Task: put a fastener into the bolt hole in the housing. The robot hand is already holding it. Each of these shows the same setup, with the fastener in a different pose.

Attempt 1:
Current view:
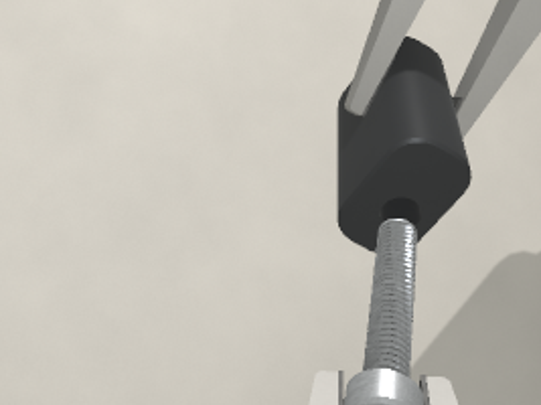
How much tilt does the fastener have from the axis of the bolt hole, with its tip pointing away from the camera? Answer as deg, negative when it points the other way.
-1
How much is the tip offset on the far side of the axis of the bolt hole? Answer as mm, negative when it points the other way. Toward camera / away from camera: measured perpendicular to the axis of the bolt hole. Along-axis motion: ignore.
-7
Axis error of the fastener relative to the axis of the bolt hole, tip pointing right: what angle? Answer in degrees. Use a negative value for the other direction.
+7
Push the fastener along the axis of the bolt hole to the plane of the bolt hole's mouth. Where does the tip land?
[393, 189]

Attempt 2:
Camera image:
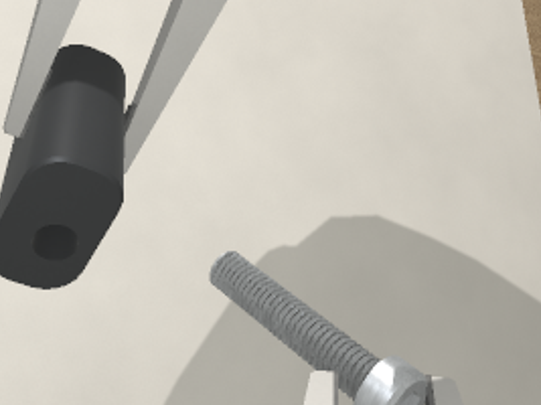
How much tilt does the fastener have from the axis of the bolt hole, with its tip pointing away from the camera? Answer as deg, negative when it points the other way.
+3
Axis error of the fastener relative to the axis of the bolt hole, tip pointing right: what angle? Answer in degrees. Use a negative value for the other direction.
-33
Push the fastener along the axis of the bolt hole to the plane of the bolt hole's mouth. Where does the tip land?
[218, 230]

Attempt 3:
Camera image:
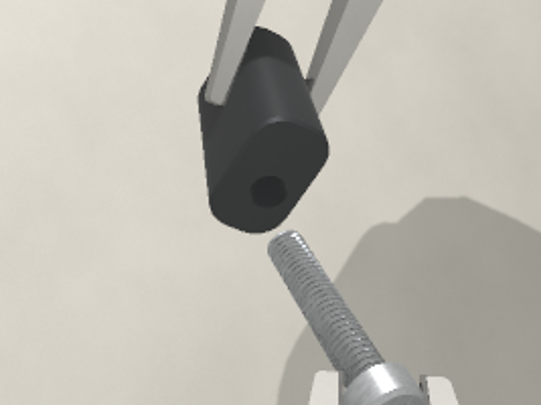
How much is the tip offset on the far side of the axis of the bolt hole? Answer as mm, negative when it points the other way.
-5
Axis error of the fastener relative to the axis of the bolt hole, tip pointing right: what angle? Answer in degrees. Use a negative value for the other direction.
-13
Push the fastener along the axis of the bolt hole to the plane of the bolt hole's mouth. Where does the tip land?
[267, 173]
